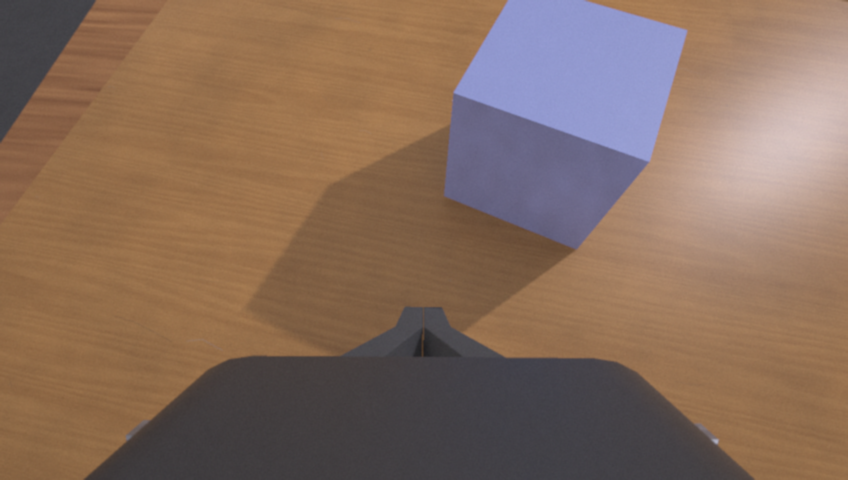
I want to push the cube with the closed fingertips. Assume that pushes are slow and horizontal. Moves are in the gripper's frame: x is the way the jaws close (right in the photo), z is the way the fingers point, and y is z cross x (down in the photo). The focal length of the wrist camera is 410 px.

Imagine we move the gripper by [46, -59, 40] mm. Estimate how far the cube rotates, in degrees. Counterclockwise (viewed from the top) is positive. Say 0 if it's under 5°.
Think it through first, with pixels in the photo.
The push goes from [423, 330] to [526, 171].
In the photo, it goes mostly up.
The center of mass is at [549, 123]. Projected to the push's height, it's at [539, 149].
The push's line passes through the center of mass.
Pushing up, through the center of mass, slides it with almost no turn.
Answer: 0
